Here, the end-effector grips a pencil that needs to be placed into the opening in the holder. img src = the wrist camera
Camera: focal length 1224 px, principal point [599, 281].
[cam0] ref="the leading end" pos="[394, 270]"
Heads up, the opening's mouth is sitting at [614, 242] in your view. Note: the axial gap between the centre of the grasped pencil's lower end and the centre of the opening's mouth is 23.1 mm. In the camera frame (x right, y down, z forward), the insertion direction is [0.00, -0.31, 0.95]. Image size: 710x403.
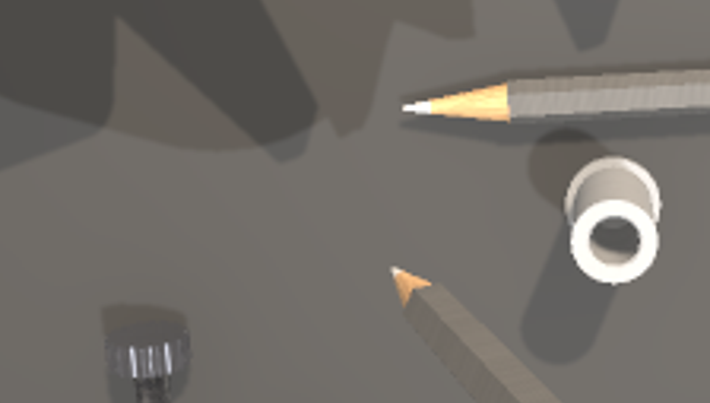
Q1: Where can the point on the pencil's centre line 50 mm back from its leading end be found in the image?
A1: [475, 358]
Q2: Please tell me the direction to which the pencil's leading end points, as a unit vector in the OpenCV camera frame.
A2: [-0.41, -0.29, 0.87]
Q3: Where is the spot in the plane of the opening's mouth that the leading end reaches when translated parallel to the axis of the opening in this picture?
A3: [411, 237]
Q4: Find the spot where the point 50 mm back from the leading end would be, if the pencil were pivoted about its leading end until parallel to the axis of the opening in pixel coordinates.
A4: [343, 367]
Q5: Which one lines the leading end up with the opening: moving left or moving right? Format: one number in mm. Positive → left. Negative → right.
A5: -42.4
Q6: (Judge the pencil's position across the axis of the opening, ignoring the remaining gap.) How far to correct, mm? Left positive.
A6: -42.4 mm
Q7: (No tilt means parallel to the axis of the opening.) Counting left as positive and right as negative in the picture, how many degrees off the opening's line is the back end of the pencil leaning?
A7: -23°
